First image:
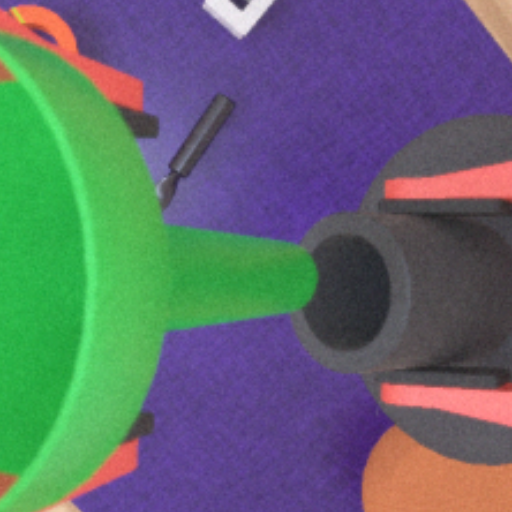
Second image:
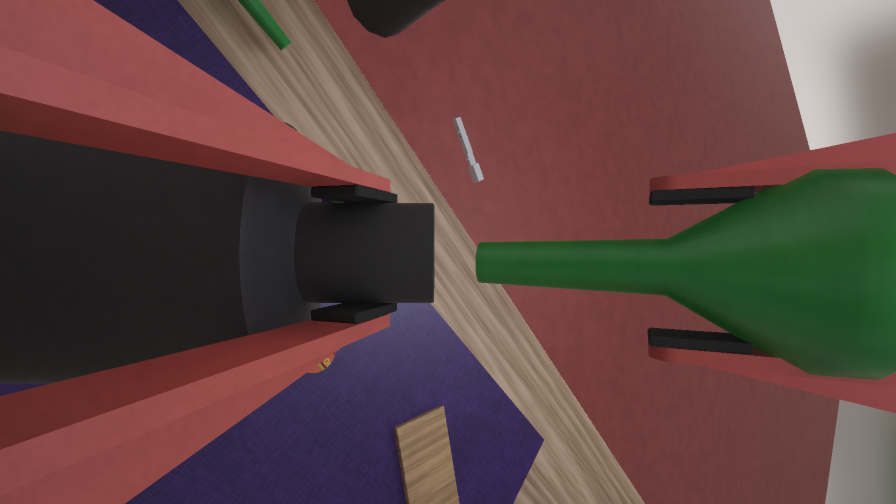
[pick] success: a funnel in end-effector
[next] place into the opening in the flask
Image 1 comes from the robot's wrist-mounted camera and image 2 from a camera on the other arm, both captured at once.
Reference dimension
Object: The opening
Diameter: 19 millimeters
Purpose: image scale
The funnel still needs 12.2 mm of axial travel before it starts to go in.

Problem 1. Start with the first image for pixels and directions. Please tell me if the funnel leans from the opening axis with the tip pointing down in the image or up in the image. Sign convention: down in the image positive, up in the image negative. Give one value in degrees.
0

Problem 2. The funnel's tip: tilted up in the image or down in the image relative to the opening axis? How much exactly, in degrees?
0°

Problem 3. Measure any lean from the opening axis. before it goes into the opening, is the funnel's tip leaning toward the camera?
no

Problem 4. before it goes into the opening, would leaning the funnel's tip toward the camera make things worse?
no

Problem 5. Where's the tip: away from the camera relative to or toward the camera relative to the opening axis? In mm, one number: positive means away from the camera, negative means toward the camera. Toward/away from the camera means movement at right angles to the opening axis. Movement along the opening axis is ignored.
1.3

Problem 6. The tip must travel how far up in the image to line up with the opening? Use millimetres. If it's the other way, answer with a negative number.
-2.4

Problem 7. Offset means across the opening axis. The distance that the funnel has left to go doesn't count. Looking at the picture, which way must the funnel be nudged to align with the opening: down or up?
Down

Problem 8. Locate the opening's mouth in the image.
(344, 292)

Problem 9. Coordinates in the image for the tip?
(284, 277)

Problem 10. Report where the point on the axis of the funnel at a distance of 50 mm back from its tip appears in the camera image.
(90, 278)

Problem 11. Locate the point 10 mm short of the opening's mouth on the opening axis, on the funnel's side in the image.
(300, 293)

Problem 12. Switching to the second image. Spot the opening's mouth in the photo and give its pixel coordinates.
(434, 253)

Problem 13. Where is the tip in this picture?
(480, 262)

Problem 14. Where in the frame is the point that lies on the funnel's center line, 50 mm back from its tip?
(693, 267)

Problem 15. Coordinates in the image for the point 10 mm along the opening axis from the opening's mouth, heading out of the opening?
(472, 253)

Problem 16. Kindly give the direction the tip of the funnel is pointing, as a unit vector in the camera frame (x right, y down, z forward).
[-0.95, -0.02, 0.31]

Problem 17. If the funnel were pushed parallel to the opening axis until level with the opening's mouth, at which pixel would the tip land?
(434, 262)

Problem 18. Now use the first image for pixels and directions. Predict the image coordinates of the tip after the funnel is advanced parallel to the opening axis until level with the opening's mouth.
(337, 277)
